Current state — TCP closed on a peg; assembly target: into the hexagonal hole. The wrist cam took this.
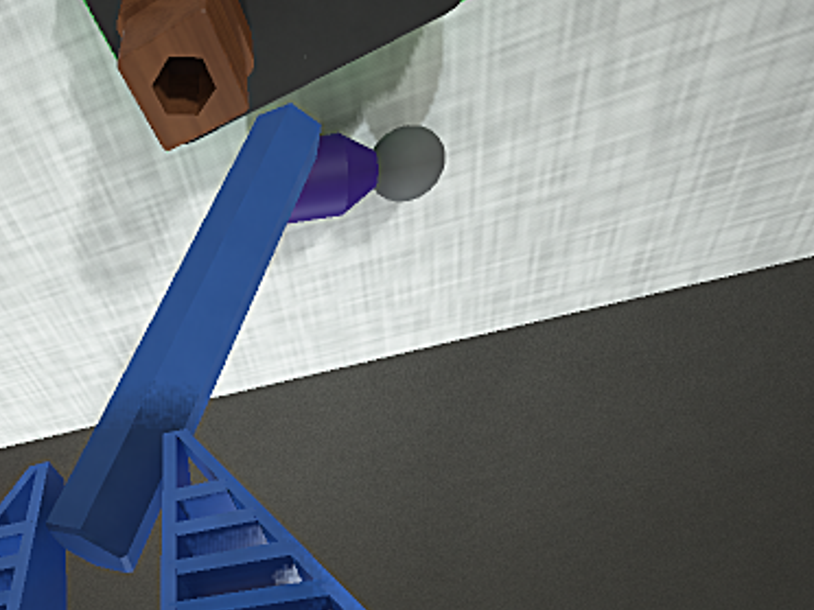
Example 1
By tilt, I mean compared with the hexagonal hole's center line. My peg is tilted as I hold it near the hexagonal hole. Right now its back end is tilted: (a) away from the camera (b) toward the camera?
a
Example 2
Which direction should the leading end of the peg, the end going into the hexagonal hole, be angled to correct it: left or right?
left
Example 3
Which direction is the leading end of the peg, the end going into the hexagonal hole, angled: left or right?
right
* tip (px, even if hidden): x=288, y=134
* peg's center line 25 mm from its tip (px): x=249, y=215
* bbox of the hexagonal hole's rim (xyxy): [153, 57, 214, 115]
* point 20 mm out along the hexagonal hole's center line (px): x=181, y=131
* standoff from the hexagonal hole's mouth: 23.9 mm
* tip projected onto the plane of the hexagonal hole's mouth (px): x=281, y=80
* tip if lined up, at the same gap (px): x=180, y=140
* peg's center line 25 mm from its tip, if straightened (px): x=297, y=205
